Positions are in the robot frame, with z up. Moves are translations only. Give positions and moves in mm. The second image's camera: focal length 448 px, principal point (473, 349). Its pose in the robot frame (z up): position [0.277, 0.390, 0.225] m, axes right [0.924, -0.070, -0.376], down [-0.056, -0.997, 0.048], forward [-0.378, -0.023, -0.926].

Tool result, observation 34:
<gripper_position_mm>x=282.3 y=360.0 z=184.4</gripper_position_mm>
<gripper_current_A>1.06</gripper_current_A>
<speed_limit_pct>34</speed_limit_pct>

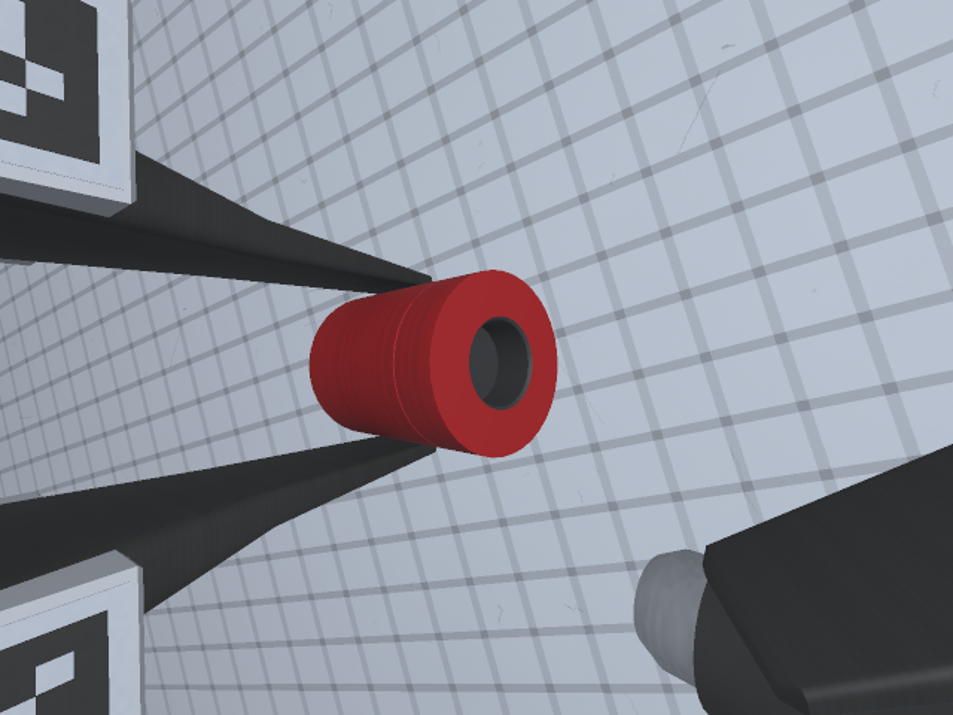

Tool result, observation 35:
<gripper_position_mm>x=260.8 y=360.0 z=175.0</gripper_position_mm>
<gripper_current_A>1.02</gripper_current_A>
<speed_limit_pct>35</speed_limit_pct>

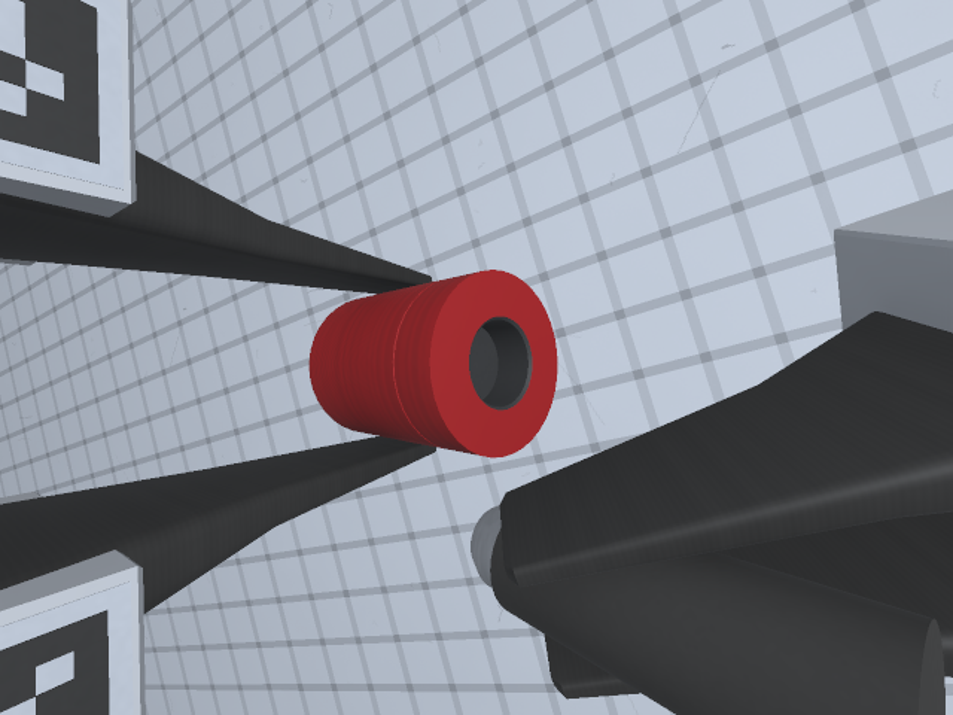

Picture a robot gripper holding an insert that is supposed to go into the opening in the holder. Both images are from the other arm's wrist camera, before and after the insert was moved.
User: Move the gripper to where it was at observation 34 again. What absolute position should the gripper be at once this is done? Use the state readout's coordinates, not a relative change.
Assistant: x=282.3 y=360.0 z=184.4

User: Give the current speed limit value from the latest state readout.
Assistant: 35%
